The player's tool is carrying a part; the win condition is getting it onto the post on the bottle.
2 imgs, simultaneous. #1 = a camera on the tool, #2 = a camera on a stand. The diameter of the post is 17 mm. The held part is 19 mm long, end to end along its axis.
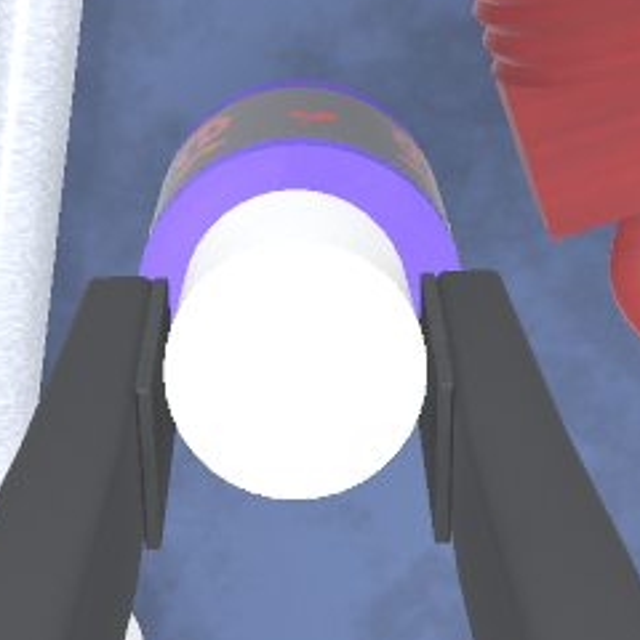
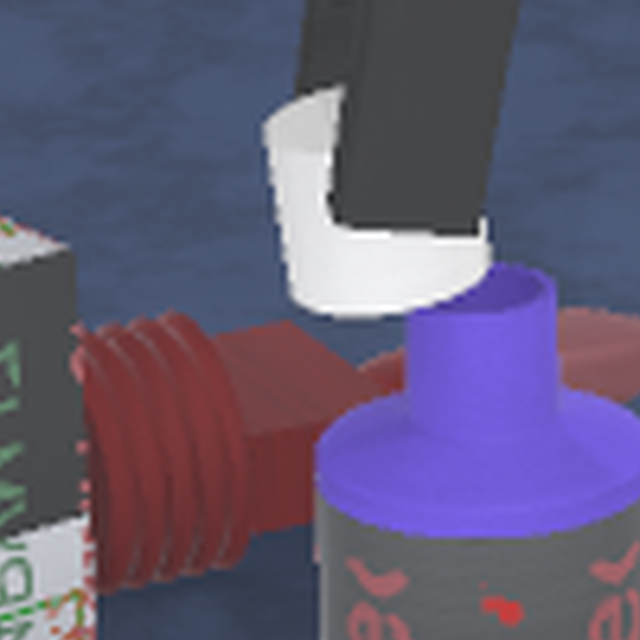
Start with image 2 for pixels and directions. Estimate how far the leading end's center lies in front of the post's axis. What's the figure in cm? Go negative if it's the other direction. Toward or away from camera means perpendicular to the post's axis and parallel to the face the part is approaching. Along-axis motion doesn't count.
0.20
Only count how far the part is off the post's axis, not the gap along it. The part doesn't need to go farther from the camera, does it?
Yes, it does.
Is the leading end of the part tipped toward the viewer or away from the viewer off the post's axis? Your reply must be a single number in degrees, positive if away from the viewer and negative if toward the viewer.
0.9
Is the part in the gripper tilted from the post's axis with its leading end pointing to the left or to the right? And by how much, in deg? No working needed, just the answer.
6.9° right
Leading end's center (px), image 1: (295, 299)
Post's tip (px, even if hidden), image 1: (301, 382)
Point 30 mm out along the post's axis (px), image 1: (302, 566)
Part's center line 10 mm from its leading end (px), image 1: (295, 333)
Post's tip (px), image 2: (481, 288)
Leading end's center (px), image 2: (391, 277)
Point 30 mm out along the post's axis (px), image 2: (475, 30)
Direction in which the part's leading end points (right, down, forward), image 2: [0.17, 0.89, 0.43]
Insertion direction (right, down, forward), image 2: [0.05, 0.90, 0.43]
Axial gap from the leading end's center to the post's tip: 0.23 cm
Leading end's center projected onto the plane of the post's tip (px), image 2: (391, 297)
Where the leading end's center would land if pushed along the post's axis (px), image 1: (295, 289)
